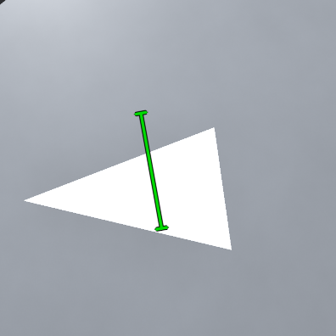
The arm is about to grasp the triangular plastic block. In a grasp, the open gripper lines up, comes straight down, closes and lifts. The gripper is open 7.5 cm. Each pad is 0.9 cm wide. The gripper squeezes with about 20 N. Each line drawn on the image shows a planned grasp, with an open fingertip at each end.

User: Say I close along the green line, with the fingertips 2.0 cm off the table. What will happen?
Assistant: A finger hits the triangular plastic block on the way in.
